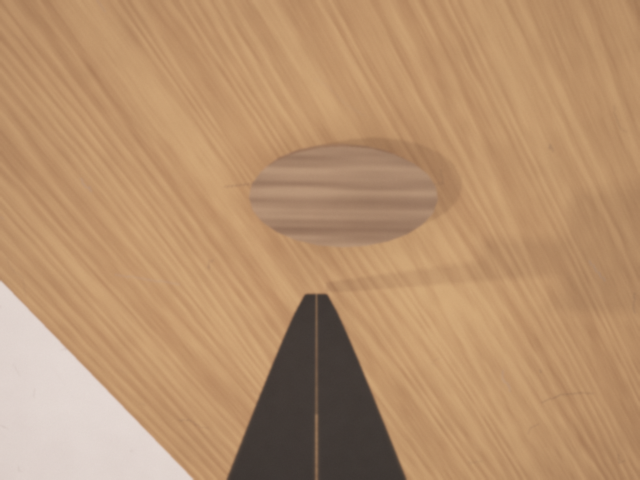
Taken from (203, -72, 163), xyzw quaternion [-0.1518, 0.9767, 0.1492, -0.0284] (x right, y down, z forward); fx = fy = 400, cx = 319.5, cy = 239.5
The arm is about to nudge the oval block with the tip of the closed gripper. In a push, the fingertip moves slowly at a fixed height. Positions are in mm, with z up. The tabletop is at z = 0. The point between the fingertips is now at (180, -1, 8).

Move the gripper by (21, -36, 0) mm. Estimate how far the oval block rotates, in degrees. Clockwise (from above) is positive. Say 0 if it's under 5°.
25

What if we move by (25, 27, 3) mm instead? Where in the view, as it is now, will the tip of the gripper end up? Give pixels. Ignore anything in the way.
(242, 337)
